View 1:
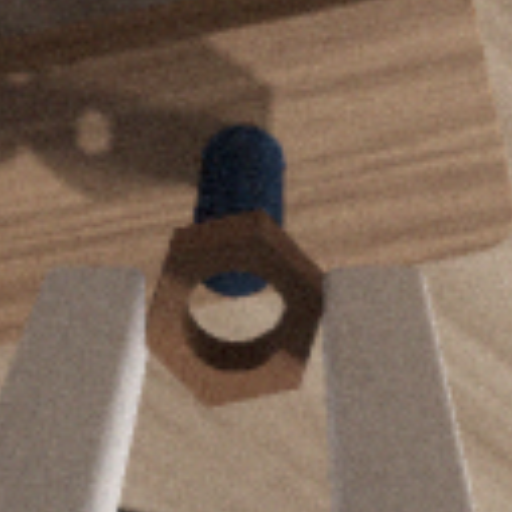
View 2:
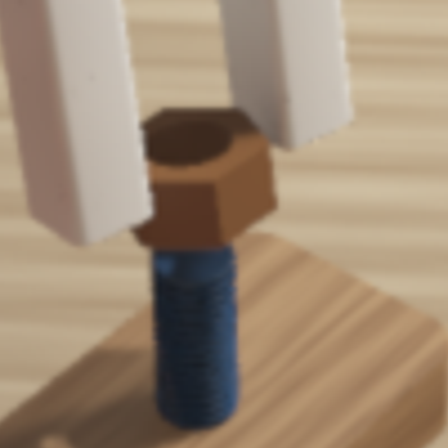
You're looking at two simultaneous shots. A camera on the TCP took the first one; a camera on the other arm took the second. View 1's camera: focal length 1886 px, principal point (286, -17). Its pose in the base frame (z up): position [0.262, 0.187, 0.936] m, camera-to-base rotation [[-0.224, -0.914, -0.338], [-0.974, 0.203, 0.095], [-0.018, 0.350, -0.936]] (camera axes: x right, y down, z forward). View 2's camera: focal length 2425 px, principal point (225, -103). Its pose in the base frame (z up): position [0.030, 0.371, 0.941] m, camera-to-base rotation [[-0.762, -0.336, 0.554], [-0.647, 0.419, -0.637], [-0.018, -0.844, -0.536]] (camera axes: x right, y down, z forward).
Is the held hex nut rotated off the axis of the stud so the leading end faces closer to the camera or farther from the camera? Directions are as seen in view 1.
farther
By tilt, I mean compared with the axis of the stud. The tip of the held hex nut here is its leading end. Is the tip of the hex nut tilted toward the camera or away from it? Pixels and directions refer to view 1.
away
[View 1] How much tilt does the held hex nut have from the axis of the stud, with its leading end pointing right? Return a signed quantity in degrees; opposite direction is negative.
0
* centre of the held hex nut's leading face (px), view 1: (236, 292)
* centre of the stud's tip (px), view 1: (235, 258)
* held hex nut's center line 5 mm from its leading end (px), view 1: (235, 309)
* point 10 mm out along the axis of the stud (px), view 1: (230, 307)
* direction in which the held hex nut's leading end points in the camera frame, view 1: [0.00, -0.17, 0.99]
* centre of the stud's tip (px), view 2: (192, 252)
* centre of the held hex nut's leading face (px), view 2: (196, 210)
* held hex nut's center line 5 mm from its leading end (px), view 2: (191, 171)
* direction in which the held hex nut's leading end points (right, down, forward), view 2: [0.11, 0.91, 0.39]
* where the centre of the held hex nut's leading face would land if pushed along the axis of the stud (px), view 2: (198, 253)
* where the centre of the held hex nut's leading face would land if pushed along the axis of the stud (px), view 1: (239, 262)
